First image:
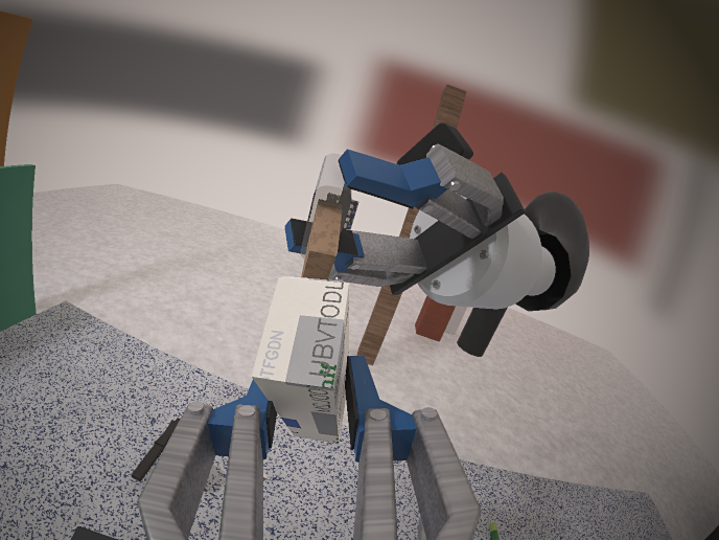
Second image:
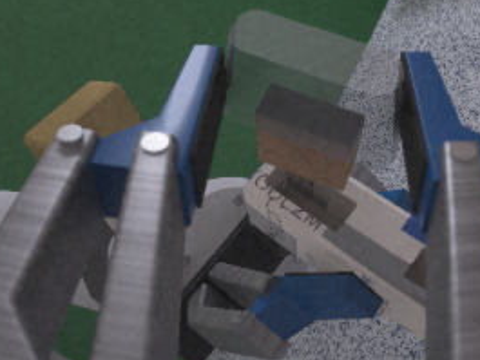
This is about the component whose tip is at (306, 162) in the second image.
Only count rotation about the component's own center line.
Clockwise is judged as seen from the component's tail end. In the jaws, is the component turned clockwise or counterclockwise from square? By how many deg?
20° clockwise
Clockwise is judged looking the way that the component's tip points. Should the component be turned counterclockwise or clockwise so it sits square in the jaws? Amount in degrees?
20° counterclockwise
